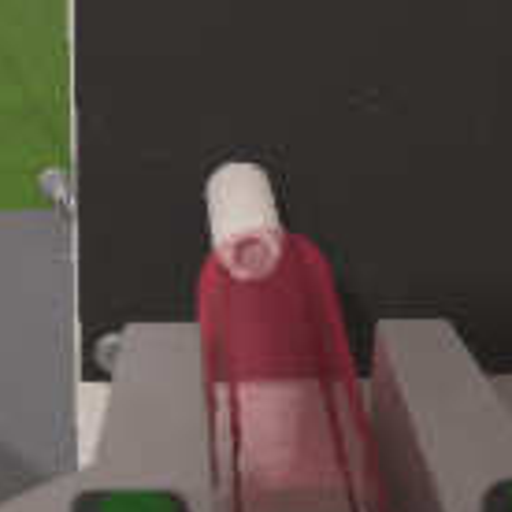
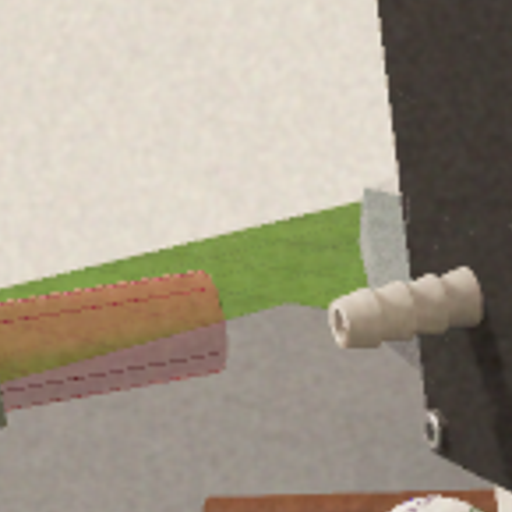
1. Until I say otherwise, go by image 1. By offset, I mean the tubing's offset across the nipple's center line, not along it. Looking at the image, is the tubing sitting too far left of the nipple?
No
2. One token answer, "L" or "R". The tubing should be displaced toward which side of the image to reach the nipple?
L
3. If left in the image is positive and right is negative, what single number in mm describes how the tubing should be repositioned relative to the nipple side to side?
+0.8 mm
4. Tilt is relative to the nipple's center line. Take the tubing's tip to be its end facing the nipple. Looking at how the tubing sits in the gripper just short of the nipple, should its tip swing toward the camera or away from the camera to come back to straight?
Its tip should swing 2° toward the camera.
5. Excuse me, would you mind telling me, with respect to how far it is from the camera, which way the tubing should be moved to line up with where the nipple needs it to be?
Farther from the camera
